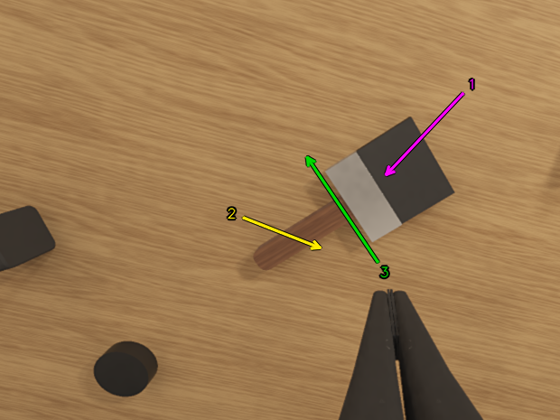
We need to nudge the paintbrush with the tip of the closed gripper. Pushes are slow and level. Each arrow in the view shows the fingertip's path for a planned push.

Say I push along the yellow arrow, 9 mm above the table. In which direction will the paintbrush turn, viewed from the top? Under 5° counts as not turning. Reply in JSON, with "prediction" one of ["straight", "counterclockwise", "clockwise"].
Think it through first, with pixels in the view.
The push goes from (243, 217) to (319, 247).
In the view, it goes mostly right.
The center of mass is at (362, 197).
The push's line passes below the center of mass.
Pushing right, below the center of mass, turns it counterclockwise.
Answer: {"prediction": "counterclockwise"}
